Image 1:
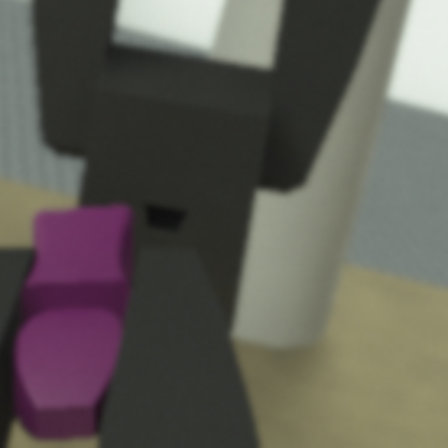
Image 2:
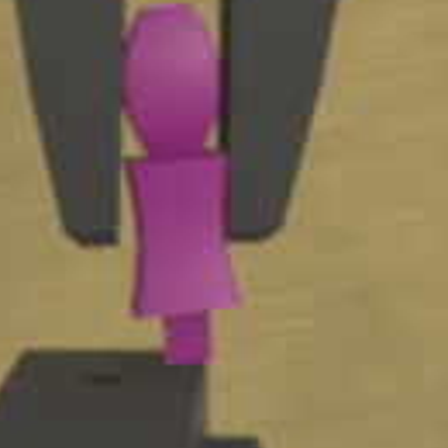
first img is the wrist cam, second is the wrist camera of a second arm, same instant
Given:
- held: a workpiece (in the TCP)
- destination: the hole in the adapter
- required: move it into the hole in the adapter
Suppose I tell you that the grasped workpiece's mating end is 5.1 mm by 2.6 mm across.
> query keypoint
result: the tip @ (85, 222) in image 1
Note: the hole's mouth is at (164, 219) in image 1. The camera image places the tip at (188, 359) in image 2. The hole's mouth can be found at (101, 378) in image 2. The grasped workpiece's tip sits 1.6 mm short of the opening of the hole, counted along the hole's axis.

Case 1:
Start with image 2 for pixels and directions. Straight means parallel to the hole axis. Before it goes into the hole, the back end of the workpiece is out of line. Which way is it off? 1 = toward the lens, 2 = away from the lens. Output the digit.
2
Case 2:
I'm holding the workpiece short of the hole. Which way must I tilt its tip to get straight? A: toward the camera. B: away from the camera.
B
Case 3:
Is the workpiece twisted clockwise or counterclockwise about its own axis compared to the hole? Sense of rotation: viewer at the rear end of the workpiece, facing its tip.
counterclockwise
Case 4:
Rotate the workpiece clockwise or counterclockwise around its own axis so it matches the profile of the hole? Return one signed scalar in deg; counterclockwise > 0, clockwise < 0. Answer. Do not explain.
-9
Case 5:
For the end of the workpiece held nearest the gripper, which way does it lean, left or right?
left
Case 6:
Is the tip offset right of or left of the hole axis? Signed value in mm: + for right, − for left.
9.2
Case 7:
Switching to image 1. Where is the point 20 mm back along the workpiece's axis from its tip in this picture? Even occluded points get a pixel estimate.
(75, 320)
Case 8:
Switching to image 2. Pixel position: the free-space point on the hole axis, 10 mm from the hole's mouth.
(104, 278)
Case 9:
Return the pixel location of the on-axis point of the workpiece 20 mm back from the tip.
(175, 162)
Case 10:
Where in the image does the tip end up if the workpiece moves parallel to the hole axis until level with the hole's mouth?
(188, 375)
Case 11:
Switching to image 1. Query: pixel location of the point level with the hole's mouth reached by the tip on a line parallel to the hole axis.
(87, 215)
